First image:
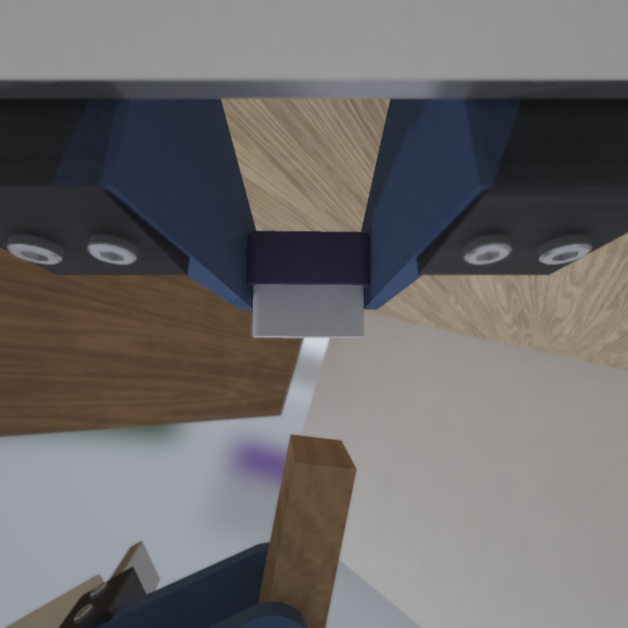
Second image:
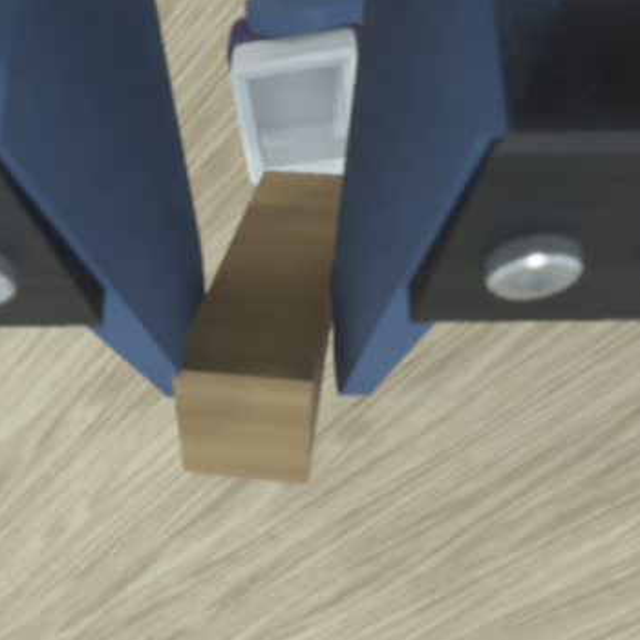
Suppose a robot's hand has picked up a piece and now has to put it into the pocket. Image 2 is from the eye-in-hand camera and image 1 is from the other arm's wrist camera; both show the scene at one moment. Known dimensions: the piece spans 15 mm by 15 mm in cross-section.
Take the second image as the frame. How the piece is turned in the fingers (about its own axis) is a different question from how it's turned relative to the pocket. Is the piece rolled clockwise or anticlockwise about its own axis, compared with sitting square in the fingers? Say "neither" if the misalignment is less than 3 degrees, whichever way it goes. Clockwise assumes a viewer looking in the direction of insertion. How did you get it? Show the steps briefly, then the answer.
Across its leading end, its midline runs from (264, 210) to (344, 215)
Square in the fingers, that would run from (264, 211) to (344, 214)
So it's rolled about 1° clockwise
So: neither
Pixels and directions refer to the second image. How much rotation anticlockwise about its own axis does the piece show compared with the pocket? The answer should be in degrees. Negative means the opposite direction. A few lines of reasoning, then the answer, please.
Across its leading end, its midline runs from (264, 210) to (344, 215)
Matched to the pocket, that would run from (264, 216) to (344, 209)
So it's rolled about 9° clockwise
So: -9
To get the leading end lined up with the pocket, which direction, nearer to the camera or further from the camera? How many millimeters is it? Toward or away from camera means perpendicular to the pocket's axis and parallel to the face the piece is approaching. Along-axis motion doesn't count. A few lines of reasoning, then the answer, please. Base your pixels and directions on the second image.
The second image: leading end at (304, 212), pocket at (300, 123)
The first image: leading end at (320, 450), pocket at (308, 337)
Let g be the gap along the axis, d the offset away from the second image's camera, and s the offset to the right in the second image
s ≈ 0.7 mm
In the second image it looks 15.1 mm out along the axis: 0.41 g + 0.91 d = 15.1
In the first image it looks 29.1 mm out along the axis: 1.0 g + 0.01 s = 29.1
Solving: g = 29.1 mm, d = 3.5 mm
So: 3.5 mm nearer
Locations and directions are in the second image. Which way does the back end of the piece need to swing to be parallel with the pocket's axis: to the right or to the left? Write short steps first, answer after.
Leading end at (304, 212)
50 mm back along its center line: (261, 365)
If it were straight, that would be at (306, 415)
The difference has a component of 43.7 px to the left
At about 7.64 px/mm, that's 43.7 / 7.64 = 5.7 mm
Its back end leans asin(5.7 / 50) = 7° that way, so its leading end points to the right
So: right
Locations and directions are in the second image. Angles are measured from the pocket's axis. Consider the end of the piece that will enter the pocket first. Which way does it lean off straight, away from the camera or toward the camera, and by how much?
Away from the camera, 10°
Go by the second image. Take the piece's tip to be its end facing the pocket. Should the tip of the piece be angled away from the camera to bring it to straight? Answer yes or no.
no
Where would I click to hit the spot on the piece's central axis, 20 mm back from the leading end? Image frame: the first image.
(306, 524)
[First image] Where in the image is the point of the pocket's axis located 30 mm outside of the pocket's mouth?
(307, 453)
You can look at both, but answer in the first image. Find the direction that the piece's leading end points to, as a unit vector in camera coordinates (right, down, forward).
[0.19, -0.98, -0.02]
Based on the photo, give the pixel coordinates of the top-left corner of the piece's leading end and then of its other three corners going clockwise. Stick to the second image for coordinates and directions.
(264, 169), (347, 174), (341, 253), (264, 248)
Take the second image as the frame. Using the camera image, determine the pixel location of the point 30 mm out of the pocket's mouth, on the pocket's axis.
(300, 199)
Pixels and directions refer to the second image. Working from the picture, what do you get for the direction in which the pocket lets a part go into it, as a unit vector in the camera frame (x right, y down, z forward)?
[0.02, -0.76, 0.65]
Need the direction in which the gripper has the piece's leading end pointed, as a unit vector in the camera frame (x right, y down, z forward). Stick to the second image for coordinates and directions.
[0.14, -0.63, 0.76]
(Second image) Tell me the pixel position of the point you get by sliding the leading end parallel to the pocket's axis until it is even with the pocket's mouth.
(303, 138)
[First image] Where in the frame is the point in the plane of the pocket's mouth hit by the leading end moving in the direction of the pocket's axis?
(321, 337)
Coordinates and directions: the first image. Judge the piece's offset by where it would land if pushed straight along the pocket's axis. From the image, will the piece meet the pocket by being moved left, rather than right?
Yes
